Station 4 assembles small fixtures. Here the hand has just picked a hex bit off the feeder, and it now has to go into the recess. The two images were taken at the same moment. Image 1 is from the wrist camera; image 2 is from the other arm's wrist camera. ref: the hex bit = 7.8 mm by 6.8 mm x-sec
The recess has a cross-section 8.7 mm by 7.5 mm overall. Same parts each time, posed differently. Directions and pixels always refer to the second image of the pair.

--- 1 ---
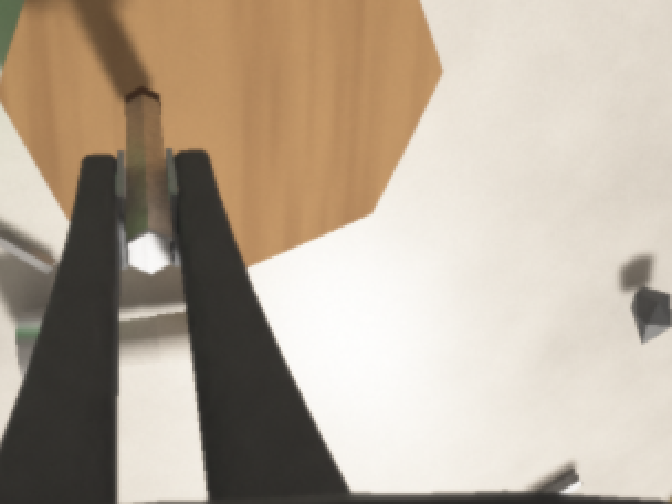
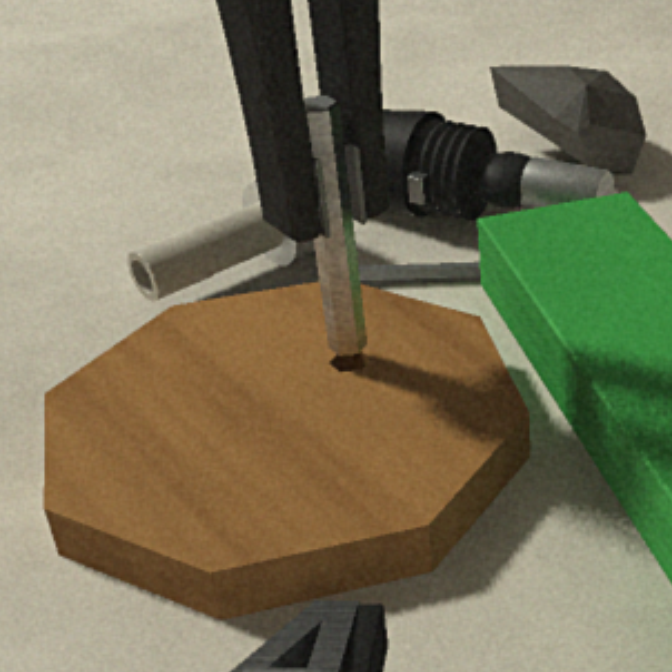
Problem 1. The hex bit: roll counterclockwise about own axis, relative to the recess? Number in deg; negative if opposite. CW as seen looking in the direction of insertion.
0
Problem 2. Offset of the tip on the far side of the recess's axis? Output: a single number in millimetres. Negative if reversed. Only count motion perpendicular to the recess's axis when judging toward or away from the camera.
0.0
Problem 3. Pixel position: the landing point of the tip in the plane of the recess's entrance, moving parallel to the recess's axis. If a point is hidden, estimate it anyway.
(350, 360)

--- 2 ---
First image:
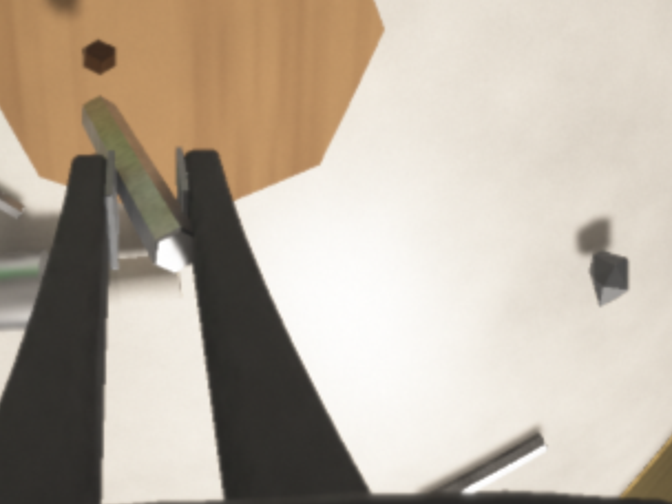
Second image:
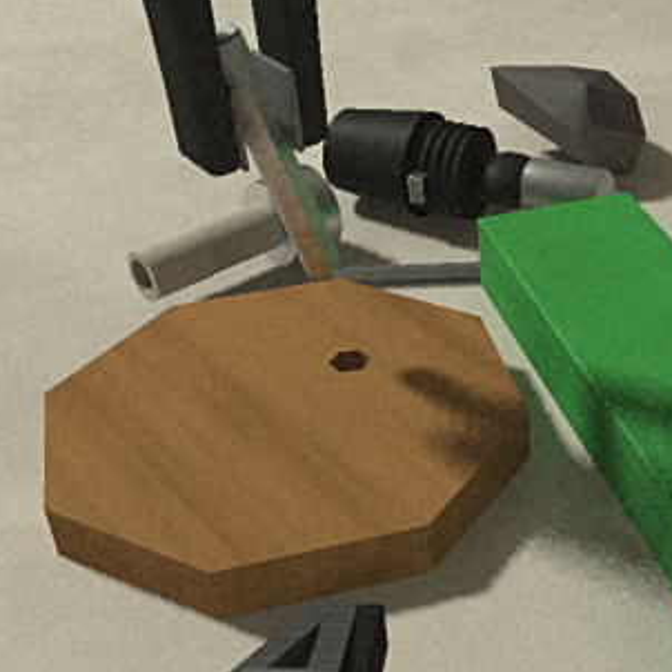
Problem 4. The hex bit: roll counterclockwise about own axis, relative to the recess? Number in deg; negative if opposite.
-8
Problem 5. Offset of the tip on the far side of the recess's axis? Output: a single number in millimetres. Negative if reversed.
4.0
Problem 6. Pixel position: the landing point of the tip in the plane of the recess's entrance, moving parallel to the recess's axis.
(335, 351)

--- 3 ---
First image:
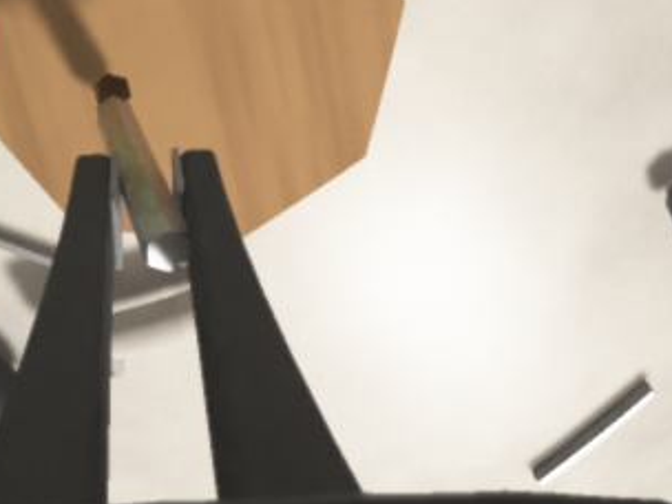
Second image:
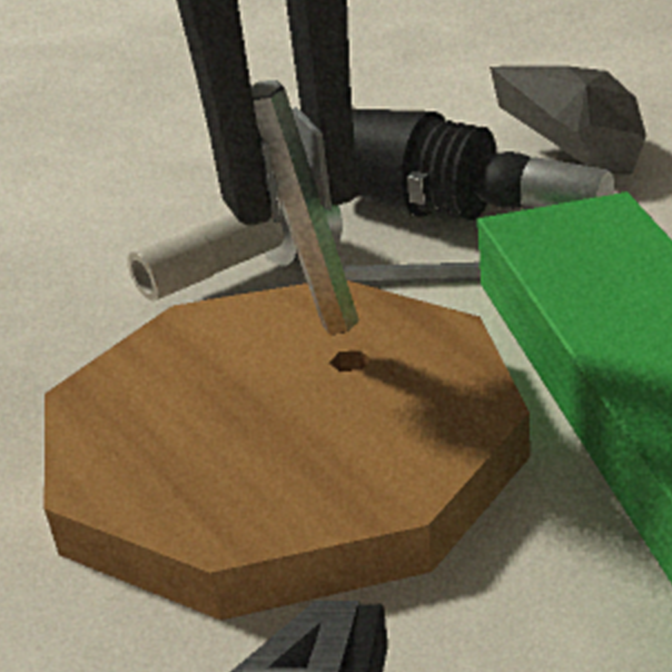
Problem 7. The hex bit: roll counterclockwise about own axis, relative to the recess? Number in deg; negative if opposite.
-12
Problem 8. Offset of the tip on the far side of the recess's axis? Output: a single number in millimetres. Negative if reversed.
1.5
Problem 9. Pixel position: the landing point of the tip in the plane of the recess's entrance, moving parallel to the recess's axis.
(345, 357)
